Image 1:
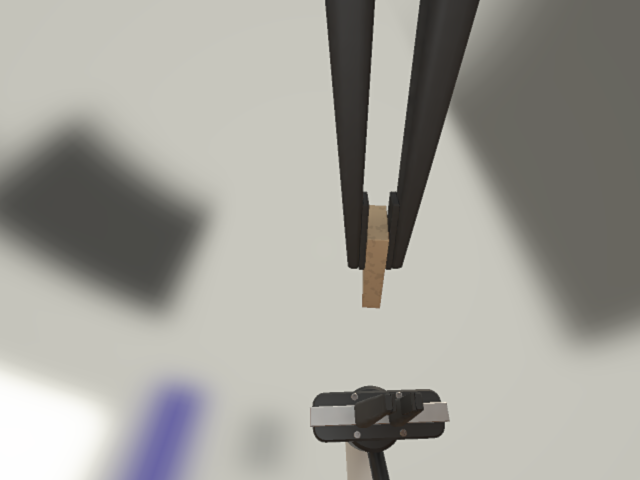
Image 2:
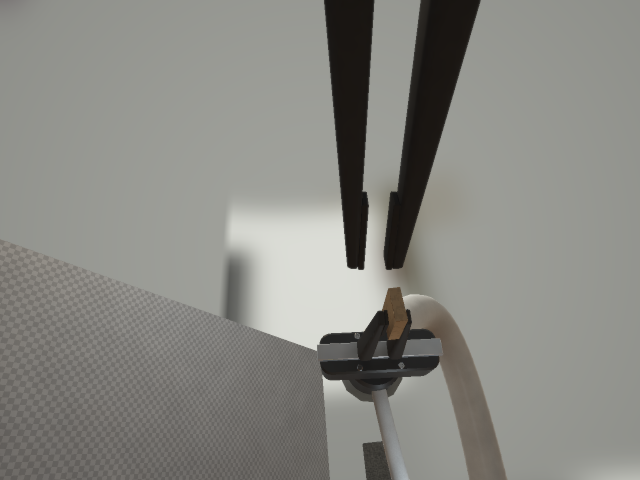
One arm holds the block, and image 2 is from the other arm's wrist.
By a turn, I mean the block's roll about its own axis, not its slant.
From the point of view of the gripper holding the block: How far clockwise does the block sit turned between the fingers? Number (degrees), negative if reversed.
4
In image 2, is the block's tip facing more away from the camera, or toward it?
toward
